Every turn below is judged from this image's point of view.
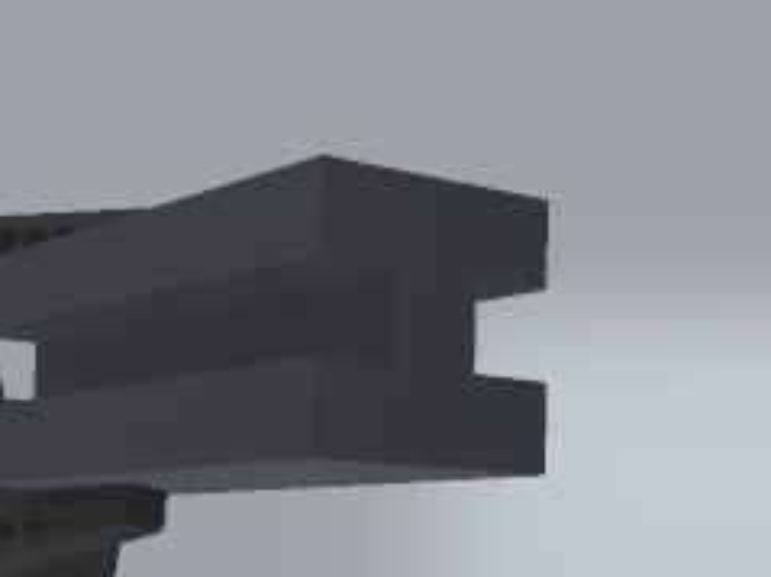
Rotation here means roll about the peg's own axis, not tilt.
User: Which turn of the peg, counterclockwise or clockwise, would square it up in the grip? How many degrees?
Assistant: Clockwise, 9 degrees
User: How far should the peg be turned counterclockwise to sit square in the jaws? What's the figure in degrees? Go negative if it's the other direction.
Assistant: -9
